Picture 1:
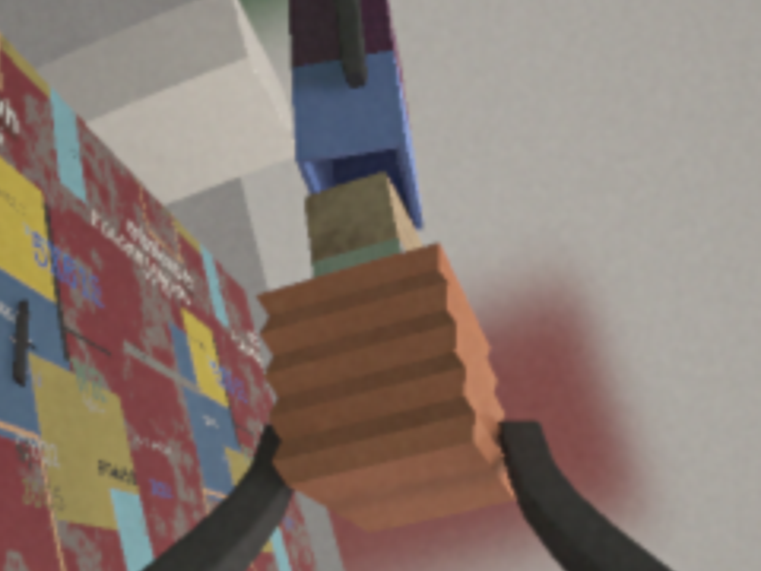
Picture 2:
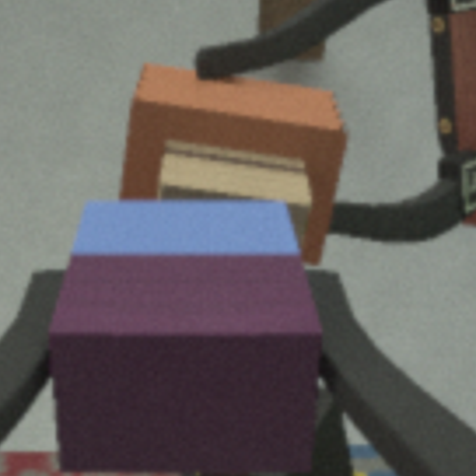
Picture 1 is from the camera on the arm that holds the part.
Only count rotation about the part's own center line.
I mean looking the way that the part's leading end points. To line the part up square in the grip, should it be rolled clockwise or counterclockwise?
Clockwise

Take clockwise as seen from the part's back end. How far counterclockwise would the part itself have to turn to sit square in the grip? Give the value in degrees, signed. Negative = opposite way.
-15

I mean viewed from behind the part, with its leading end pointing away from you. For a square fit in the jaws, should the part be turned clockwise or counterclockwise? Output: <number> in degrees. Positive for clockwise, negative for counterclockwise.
15

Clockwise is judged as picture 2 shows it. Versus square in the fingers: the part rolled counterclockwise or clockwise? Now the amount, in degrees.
Clockwise, 15°
